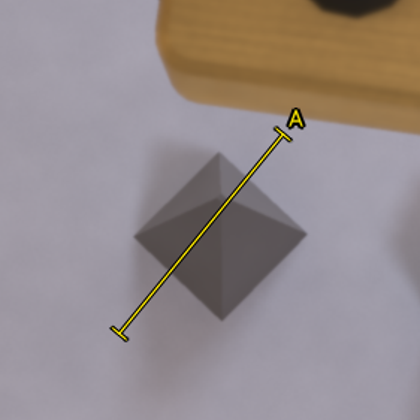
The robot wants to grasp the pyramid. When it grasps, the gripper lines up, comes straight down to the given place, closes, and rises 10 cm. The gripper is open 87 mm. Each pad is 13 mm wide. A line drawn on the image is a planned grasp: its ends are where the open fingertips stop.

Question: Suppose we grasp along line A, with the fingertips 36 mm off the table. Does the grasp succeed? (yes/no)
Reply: yes
